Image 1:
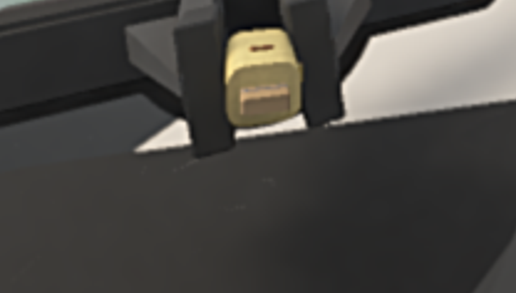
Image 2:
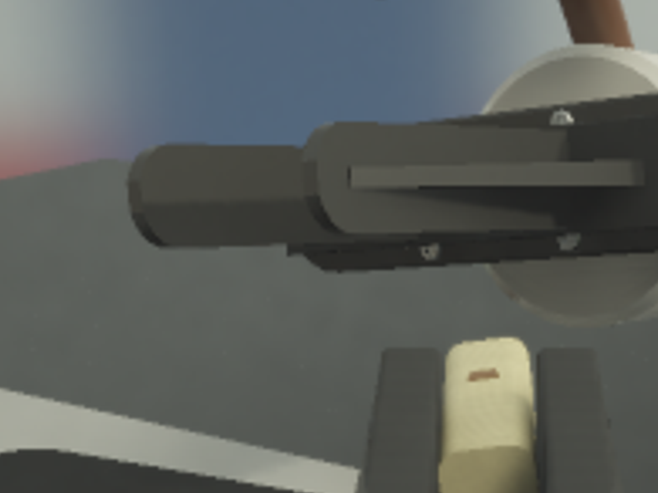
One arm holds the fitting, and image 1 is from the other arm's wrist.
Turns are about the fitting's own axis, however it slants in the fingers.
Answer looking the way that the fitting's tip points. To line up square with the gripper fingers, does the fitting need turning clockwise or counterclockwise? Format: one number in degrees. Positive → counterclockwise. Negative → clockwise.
-8
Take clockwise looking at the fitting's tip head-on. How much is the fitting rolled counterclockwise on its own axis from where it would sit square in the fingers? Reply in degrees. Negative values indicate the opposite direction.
-8
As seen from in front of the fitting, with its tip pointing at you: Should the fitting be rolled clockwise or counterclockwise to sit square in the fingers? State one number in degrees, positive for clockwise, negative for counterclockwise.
-8
